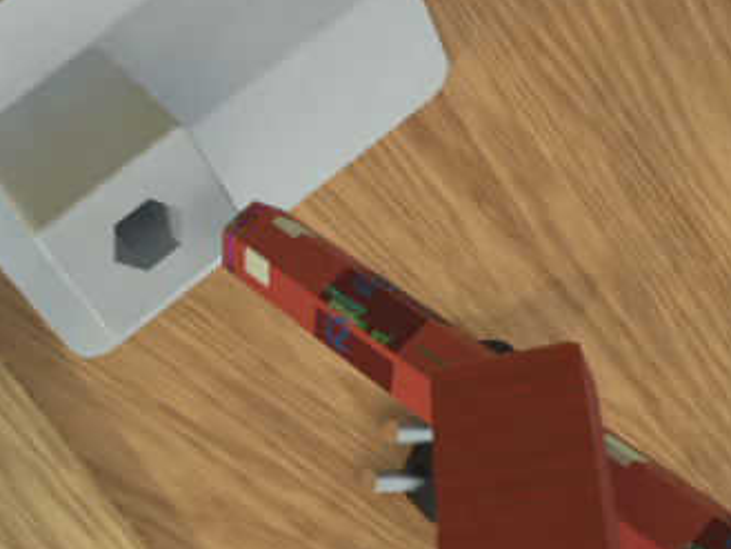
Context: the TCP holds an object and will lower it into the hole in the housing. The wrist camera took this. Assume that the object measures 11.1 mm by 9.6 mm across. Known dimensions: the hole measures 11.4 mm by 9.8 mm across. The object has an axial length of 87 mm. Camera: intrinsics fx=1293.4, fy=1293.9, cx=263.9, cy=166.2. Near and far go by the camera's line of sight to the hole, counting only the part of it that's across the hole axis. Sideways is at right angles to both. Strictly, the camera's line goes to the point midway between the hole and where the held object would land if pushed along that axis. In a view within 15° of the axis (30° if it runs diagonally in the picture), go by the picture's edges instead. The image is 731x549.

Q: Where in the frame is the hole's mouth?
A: (148, 235)
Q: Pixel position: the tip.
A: (252, 237)
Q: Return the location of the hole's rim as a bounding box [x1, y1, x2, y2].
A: [114, 199, 182, 270]
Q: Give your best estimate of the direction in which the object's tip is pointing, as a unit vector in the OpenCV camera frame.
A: [-0.59, -0.38, 0.71]
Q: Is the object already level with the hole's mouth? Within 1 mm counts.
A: No
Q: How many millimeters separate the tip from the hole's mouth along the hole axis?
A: 9.0 mm
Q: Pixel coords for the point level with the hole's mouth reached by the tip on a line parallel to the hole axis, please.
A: (220, 205)
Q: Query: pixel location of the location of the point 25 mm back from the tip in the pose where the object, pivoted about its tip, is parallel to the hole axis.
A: (357, 341)
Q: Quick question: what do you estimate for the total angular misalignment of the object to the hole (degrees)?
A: 7
